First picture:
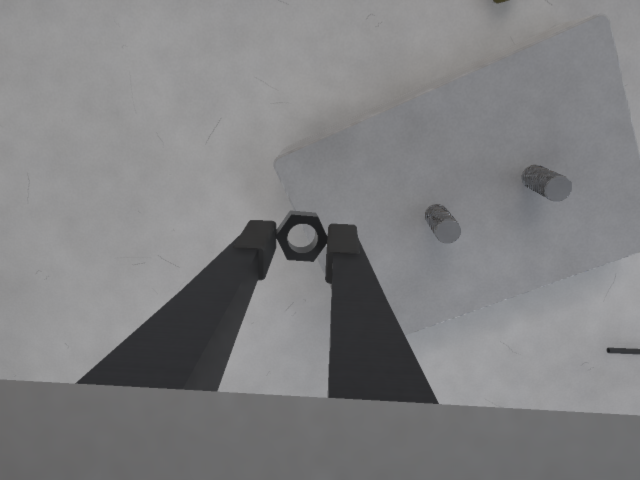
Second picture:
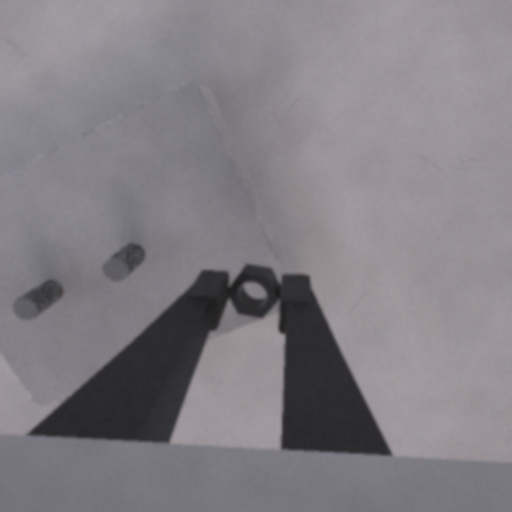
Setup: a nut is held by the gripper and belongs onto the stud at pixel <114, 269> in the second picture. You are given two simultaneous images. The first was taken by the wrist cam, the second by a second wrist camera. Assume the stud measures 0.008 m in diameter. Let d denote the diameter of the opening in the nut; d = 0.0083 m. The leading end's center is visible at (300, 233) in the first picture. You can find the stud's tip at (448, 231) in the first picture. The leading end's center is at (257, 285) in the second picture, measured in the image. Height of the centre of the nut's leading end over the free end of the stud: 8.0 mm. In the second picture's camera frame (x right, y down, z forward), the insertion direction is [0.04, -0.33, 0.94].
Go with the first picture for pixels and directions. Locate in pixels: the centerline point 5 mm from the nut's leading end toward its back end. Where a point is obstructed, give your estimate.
(302, 237)

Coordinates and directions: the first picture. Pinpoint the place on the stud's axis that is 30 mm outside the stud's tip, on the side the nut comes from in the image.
(476, 271)

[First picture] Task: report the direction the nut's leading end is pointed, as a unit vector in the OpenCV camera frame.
[-0.11, -0.23, 0.97]

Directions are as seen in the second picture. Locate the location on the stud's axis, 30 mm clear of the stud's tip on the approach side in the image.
(70, 306)

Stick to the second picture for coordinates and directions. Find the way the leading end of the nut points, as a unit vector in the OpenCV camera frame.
[0.19, -0.42, 0.88]

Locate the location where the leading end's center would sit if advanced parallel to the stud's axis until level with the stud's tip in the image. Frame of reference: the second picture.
(259, 277)

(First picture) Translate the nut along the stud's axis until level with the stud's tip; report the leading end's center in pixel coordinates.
(302, 224)

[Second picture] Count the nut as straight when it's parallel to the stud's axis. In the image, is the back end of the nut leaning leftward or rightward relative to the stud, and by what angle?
Leftward, 9°

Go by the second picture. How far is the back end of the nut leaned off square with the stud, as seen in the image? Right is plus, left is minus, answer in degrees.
-9°

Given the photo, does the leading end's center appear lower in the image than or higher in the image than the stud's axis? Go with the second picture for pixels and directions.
lower

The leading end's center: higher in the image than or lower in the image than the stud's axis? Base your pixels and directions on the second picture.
lower

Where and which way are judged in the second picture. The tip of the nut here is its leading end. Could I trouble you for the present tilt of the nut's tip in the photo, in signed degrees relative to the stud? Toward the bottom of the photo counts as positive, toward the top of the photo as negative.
-6°

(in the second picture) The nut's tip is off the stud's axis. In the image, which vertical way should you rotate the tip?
Down

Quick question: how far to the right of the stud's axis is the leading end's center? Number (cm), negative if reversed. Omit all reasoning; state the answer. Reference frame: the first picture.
-4.21

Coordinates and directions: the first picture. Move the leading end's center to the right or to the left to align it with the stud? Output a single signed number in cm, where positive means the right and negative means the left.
4.21
